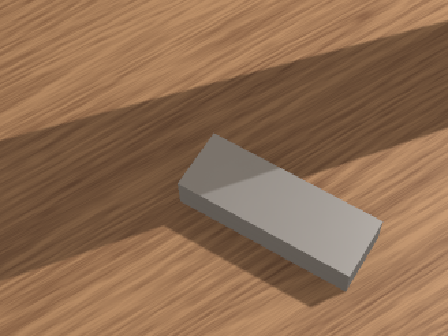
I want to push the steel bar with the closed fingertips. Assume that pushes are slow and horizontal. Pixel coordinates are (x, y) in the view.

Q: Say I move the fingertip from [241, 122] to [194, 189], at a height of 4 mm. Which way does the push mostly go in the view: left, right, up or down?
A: down

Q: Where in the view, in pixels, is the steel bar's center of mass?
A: [278, 211]

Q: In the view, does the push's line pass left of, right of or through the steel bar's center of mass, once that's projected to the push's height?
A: Left of it

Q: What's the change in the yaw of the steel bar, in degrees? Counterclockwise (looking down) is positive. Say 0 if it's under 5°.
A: 27
